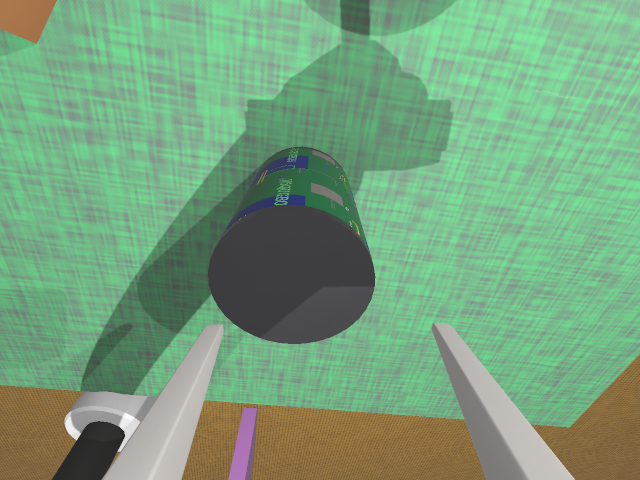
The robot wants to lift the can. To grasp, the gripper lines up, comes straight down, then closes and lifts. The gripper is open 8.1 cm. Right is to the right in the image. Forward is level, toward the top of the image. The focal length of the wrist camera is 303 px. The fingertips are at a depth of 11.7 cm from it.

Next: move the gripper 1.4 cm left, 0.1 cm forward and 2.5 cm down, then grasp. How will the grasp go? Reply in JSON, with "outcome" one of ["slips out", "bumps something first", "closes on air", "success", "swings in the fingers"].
{"outcome": "success"}

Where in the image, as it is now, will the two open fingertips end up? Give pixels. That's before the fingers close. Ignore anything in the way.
[207, 285] and [384, 284]

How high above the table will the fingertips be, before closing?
10.7 cm

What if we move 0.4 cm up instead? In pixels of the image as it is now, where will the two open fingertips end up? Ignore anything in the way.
[220, 335] and [435, 333]

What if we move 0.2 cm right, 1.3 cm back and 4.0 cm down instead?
[250, 288] and [405, 287]
